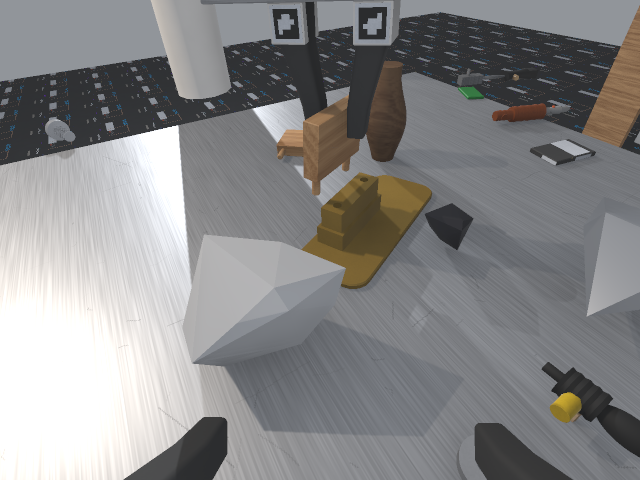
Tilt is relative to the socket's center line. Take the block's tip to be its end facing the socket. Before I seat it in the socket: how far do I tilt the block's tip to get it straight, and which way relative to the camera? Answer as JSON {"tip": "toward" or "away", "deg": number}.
{"tip": "toward", "deg": 2.1}
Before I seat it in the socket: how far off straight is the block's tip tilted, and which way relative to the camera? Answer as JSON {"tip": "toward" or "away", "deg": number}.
{"tip": "away", "deg": 2.1}
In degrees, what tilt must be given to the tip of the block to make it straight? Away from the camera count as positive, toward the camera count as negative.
-2.1°
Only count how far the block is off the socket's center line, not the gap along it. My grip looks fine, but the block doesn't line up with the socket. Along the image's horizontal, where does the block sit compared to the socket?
To the left of it.
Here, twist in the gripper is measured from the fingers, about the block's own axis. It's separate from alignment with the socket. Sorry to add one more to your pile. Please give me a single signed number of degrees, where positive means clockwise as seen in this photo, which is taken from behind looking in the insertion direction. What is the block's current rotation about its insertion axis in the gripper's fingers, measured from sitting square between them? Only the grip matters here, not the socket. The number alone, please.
16.4
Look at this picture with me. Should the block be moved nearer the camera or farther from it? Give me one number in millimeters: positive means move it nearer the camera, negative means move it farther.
+5.5 mm
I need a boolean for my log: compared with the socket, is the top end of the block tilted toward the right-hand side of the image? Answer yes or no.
yes
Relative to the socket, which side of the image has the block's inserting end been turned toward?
Left
